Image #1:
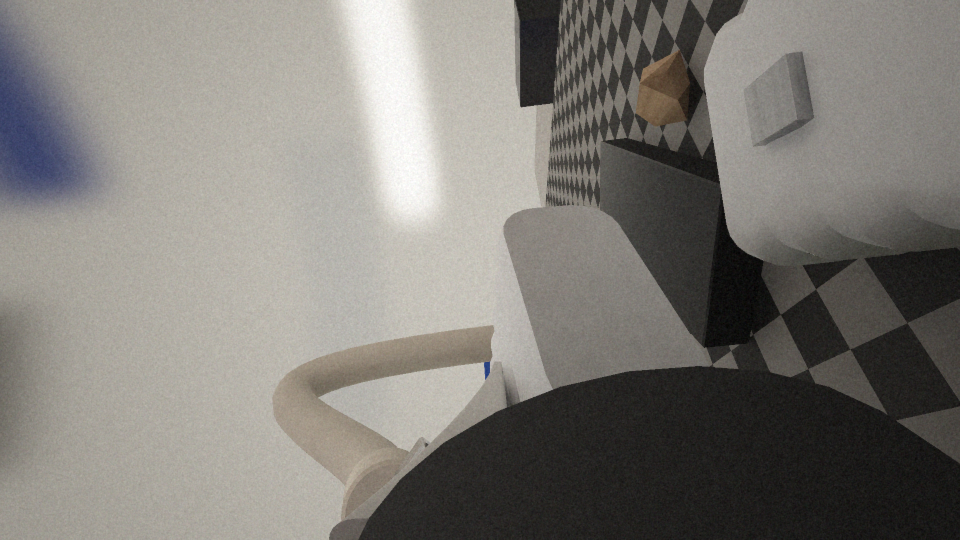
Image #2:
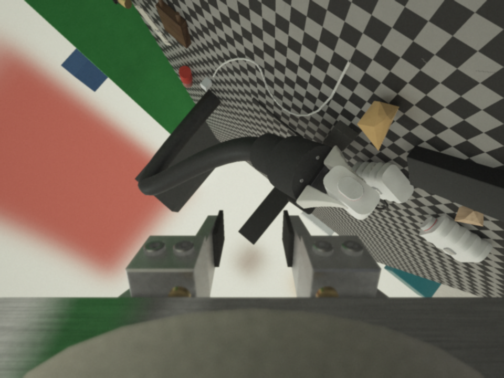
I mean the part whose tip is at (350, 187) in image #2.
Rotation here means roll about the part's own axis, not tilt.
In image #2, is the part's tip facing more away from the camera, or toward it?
toward
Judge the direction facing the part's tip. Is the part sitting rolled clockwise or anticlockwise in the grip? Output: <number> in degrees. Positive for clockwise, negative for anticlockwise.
8
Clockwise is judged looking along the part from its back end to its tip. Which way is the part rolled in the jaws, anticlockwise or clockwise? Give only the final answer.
anticlockwise
